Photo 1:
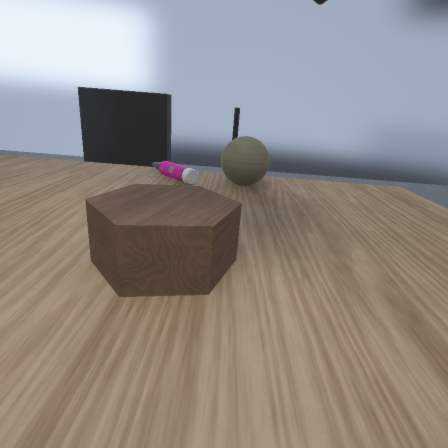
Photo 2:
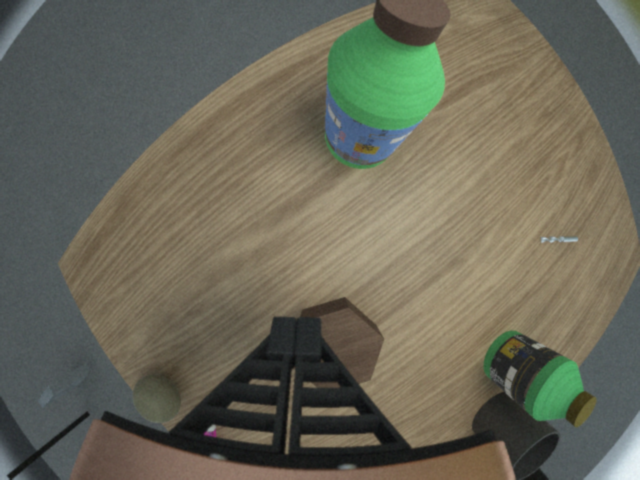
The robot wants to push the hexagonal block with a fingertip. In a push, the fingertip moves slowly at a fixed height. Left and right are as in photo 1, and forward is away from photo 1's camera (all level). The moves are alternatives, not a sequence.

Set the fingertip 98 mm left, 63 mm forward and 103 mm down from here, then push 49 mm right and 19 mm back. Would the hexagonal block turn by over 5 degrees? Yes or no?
Yes

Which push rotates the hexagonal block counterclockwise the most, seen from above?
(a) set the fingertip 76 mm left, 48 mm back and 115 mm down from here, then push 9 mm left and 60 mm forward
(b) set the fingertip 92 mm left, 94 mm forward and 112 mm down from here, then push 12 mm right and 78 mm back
(b)

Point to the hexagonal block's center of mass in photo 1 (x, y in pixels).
(166, 231)

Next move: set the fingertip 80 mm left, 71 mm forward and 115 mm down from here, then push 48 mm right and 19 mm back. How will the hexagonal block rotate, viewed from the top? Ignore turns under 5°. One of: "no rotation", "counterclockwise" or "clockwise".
clockwise

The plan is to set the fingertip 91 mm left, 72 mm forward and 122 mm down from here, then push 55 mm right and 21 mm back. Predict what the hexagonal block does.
It slides, and turns clockwise by about 30° (seen from above).

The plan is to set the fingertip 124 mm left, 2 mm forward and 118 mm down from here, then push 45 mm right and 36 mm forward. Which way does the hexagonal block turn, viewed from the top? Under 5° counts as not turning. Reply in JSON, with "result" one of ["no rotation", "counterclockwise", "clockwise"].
{"result": "clockwise"}
